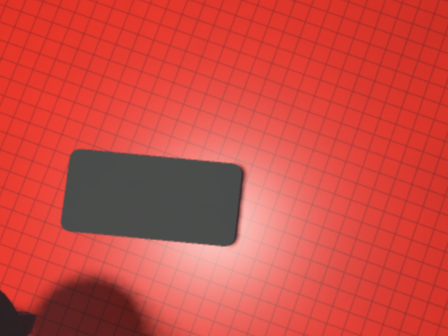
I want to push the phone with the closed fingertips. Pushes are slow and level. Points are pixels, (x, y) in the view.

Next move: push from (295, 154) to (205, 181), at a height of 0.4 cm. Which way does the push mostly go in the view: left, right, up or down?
left

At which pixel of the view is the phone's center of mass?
(153, 197)

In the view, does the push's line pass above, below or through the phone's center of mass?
Through it

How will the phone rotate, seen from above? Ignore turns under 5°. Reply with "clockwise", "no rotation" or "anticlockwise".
no rotation
